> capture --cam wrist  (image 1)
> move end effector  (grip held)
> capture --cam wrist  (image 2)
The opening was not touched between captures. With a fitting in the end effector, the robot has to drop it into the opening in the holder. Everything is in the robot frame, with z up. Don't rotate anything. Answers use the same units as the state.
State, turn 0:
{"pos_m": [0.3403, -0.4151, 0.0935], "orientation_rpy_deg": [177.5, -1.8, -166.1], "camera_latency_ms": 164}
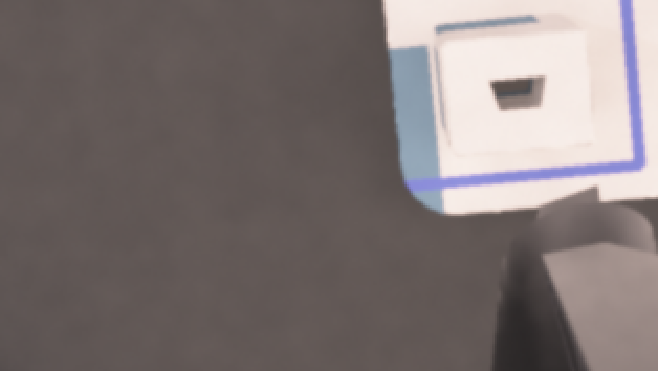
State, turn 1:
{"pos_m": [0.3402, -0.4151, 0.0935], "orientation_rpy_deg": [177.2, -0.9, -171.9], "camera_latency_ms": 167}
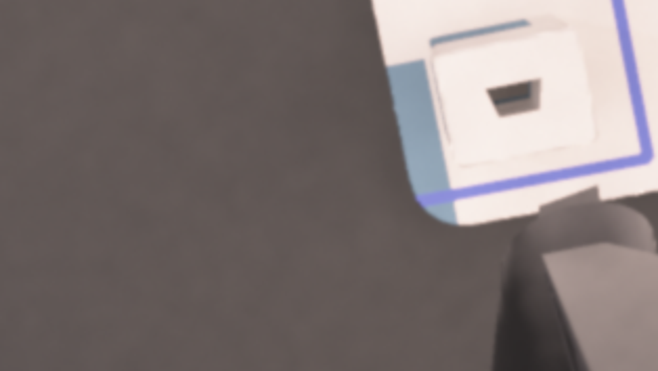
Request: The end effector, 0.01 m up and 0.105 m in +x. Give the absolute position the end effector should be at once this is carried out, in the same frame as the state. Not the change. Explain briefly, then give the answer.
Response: Now at [0.3402, -0.4151, 0.0935]
Move by [0.1050, 0.0000, 0.0100]
x: 0.3402 + 0.1050 = 0.4452
y: -0.4151 + 0.0000 = -0.4151
z: 0.0935 + 0.0100 = 0.1035
Answer: [0.4452, -0.4151, 0.1035]

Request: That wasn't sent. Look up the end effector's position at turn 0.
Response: [0.3403, -0.4151, 0.0935]
